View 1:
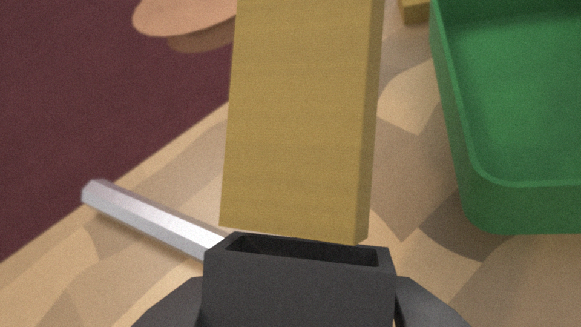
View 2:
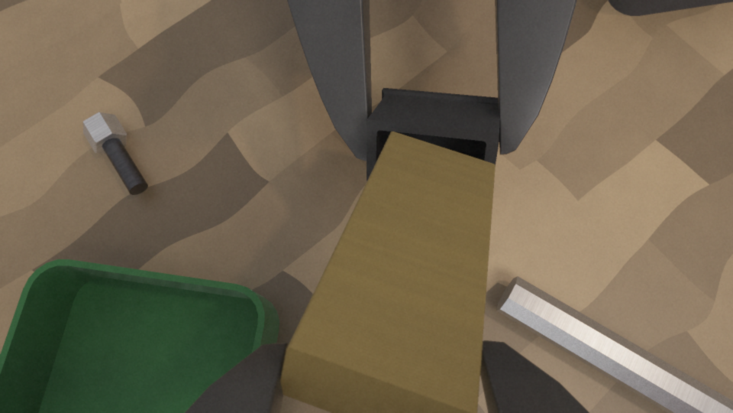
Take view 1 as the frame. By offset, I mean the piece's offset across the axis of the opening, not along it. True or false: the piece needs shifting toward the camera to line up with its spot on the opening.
True

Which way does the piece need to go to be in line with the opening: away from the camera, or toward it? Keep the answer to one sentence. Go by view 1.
It needs to go toward the camera.

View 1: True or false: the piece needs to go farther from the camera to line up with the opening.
False

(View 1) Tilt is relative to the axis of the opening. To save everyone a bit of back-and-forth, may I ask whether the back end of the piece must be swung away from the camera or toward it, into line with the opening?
Toward

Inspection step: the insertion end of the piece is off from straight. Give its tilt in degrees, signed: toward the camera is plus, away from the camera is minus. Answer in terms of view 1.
4.5°

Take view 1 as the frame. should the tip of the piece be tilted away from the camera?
yes

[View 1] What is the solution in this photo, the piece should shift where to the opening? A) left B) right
B

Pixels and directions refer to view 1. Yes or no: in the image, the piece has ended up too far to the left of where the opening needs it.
Yes

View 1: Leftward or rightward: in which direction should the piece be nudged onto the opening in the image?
Rightward
